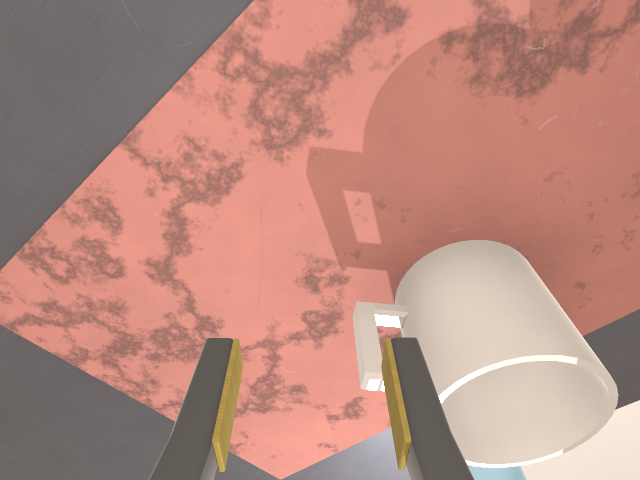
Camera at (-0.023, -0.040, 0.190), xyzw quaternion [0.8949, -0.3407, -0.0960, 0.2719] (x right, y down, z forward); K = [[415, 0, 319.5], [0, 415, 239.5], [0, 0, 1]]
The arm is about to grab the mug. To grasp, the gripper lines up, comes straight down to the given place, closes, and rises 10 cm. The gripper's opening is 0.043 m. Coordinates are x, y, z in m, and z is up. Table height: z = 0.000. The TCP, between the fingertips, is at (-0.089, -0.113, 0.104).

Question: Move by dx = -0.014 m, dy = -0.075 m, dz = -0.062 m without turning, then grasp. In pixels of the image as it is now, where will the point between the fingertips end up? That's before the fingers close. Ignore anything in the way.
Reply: (389, 346)

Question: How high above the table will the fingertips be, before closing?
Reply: 0.043 m

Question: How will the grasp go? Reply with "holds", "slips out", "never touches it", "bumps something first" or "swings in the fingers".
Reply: holds
